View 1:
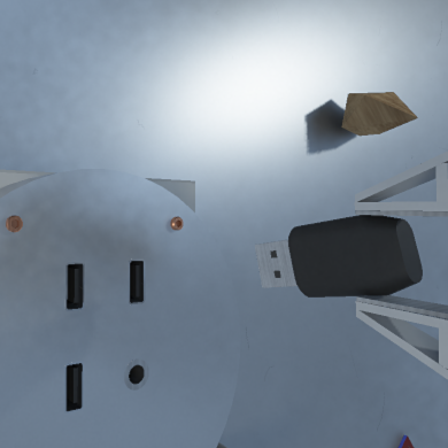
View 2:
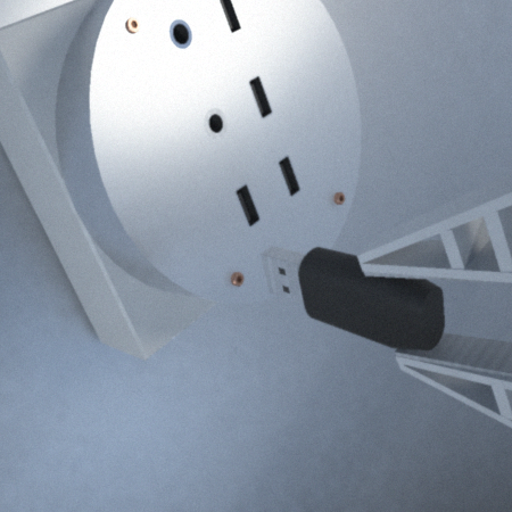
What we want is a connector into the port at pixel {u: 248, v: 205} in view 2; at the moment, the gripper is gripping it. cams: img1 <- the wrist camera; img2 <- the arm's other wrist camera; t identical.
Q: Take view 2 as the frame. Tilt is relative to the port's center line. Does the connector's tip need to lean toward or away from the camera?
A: It needs to lean away from the camera.
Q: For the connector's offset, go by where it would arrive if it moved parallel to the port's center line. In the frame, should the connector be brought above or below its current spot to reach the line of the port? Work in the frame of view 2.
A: Above
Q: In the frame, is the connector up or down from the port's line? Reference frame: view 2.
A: It's down from the line in the frame.
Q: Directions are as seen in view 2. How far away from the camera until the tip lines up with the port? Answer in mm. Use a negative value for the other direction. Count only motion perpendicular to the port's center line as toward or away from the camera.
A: 18.8
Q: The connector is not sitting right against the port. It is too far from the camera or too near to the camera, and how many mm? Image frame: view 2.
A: Too near to the camera, by 18.8 mm.
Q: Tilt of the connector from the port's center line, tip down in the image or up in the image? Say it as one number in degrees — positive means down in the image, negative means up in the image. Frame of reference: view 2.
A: -11
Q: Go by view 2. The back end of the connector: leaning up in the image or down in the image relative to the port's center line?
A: down
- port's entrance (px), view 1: [136, 281]
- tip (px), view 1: [262, 265]
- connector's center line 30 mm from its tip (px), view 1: [377, 253]
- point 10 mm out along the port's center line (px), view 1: [157, 286]
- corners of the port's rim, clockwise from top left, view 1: [129, 261], [143, 260], [143, 301], [129, 303]
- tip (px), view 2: [270, 269]
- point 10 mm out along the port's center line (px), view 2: [274, 204]
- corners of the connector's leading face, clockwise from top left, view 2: [259, 254], [271, 244], [280, 284], [269, 293]
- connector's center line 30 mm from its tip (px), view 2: [397, 308]
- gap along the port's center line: 25.3 mm
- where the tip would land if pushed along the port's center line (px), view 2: [201, 263]
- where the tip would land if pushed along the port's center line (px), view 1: [198, 257]
